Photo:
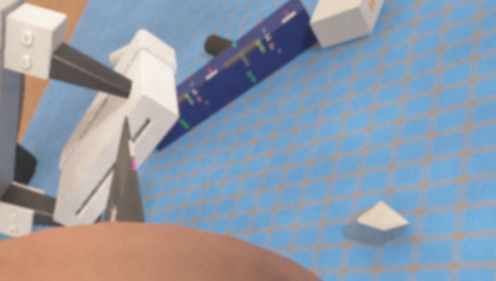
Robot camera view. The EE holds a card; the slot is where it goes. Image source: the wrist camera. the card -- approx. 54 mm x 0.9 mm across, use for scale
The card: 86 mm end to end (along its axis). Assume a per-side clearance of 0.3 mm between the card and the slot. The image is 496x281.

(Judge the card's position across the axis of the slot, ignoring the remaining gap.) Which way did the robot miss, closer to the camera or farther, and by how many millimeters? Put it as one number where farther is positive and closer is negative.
-3.7 mm

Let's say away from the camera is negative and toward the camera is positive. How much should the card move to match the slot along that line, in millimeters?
-3.7 mm

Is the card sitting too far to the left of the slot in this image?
No

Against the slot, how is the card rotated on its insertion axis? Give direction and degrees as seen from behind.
Anticlockwise 21°

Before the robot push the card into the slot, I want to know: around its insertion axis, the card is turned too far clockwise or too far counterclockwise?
Too far counterclockwise

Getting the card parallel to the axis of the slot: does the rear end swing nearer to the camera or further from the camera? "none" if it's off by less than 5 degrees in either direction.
further

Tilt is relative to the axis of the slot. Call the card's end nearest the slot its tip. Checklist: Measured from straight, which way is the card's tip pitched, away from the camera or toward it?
The tip is pitched 18° away from the camera.

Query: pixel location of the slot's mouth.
[109, 173]

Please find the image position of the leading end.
[110, 190]

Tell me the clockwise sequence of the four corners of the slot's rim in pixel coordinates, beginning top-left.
[146, 121], [149, 123], [78, 216], [75, 214]

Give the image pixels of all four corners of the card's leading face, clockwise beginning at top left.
[124, 119], [126, 120], [98, 250], [96, 250]

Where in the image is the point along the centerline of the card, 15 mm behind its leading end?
[110, 205]

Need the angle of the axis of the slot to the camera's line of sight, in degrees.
36

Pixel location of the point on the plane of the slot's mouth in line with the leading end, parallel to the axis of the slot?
[111, 165]
